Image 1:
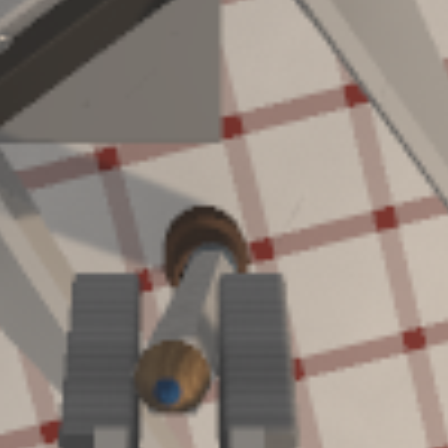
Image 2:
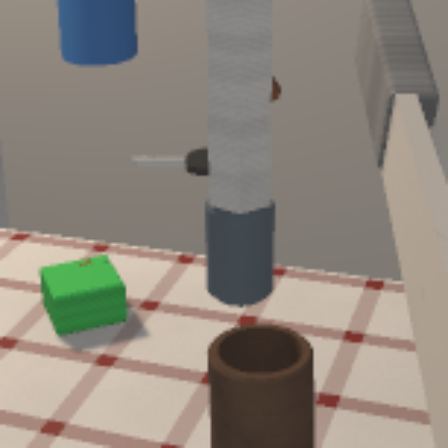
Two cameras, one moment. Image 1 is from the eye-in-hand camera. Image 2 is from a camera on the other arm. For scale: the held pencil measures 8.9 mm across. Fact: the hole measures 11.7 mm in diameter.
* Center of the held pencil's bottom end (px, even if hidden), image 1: (212, 267)
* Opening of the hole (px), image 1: (209, 282)
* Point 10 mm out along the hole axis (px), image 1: (210, 289)
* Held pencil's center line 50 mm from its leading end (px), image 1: (201, 296)
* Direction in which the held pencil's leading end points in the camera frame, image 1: [0.05, -0.15, 0.99]
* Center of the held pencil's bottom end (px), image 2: (240, 292)
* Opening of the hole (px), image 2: (260, 349)
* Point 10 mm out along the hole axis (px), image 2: (258, 284)
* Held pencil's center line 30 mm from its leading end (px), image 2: (239, 79)
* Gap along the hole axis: 10.7 mm
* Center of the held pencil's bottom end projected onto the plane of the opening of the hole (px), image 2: (242, 363)
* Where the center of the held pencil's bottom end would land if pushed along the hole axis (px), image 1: (211, 260)
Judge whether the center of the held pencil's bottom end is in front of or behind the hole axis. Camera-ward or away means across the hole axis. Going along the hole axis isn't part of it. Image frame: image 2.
In front
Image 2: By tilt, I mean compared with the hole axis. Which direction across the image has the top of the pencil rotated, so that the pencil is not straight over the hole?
Right
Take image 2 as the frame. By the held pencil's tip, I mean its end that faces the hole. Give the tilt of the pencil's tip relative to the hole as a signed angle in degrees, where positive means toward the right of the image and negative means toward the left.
-1.8°
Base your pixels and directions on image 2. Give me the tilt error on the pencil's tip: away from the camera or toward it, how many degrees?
Away from the camera, 2.8°
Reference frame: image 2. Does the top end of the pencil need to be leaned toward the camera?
No
